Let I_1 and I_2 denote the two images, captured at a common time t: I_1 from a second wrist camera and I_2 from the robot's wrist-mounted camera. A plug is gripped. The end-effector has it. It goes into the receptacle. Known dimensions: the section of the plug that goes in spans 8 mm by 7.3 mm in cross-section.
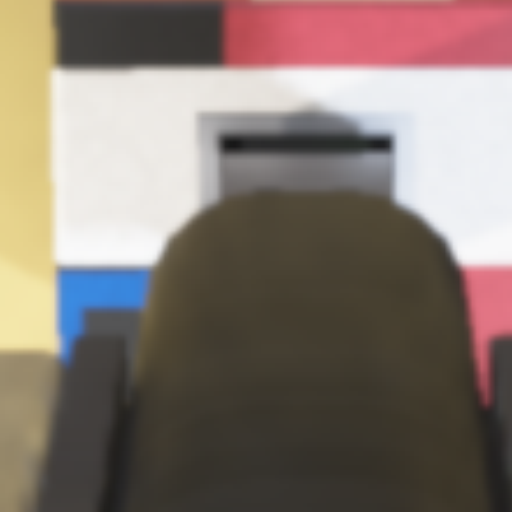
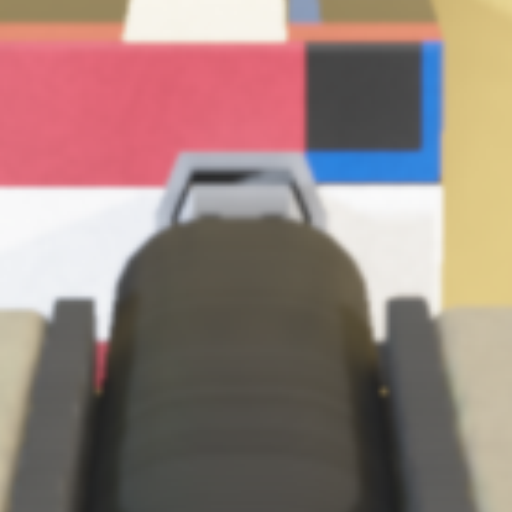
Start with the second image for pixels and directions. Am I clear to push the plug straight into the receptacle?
Yes. It's lined up and straight, so guide it straight in.
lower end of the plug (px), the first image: [307, 227]
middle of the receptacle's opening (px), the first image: [306, 210]
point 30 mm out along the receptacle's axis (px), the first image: [308, 502]
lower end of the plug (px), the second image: [241, 242]
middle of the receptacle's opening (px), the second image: [241, 230]
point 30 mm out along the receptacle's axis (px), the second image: [239, 471]
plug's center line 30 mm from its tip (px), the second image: [241, 491]
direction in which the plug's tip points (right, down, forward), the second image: [-0.01, -0.16, 0.99]
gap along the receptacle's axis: 2.0 mm
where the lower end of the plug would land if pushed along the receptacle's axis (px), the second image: [241, 229]
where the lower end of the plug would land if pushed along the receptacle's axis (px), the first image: [306, 211]

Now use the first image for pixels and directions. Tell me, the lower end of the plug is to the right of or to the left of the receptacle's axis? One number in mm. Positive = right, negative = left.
0.0
